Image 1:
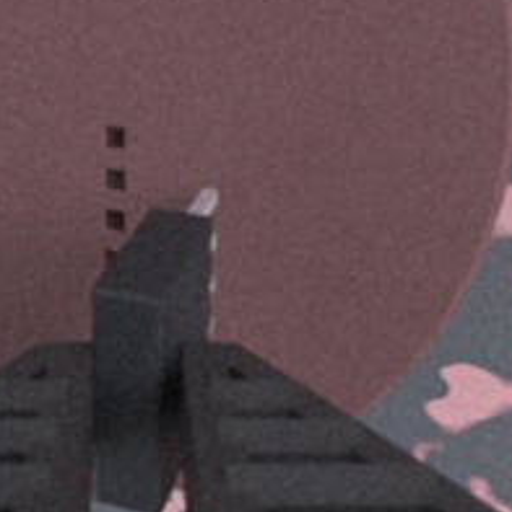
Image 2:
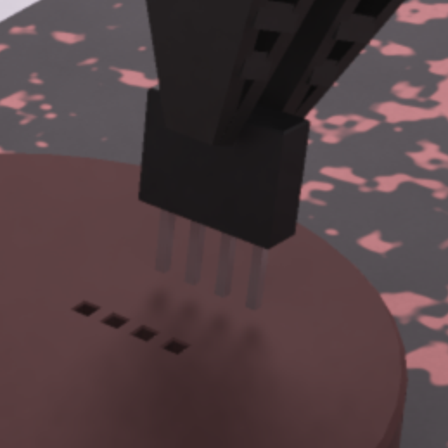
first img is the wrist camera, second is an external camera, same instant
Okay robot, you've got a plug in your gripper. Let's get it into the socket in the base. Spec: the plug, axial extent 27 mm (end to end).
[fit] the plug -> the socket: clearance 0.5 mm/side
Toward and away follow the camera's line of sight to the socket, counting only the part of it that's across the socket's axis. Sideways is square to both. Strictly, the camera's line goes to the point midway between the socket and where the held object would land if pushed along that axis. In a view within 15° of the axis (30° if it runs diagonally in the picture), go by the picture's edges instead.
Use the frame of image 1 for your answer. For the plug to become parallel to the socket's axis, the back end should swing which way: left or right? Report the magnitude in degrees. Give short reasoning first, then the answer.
Tip at [208, 259]
20 mm back along its center line: [152, 360]
If it were straight, that would be at [136, 354]
The difference has a component of 15.9 px right
At about 11.26 px/mm, that's 15.9 / 11.26 = 1.4 mm
Its back end leans asin(1.4 / 20) = 4° that way, so its tip points left
Answer: 4° left
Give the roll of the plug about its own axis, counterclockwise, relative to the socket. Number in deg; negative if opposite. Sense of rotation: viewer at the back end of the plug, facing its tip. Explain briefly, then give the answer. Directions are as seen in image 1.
Across its tip, its midline runs from [201, 258] to [214, 260]
Matched to the socket, that would run from [201, 258] to [214, 260]
So it's rolled about 0°
Answer: 0
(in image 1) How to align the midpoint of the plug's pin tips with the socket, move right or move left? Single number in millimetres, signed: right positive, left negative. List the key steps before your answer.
Tip at [208, 259], socket at [113, 201]
Gap along the axis ≈ 2.0 mm
Pushed straight in, it lands at [213, 252]
Its miss has a component of 108.1 px right
Scale that way ≈ 9.0 px/mm
Offset = 108.1 / 9.0 = 12.0 mm
Answer: -12.0
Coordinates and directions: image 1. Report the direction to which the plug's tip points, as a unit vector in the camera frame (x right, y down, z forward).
[0.32, -0.29, 0.90]
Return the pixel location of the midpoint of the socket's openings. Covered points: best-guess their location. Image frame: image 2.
[129, 326]
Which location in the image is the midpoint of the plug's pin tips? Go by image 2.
[207, 288]
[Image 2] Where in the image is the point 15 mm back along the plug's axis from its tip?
[218, 188]
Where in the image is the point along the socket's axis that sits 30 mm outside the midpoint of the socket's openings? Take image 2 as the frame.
[133, 125]
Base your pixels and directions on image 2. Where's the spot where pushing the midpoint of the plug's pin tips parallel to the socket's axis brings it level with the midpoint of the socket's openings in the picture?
[206, 300]
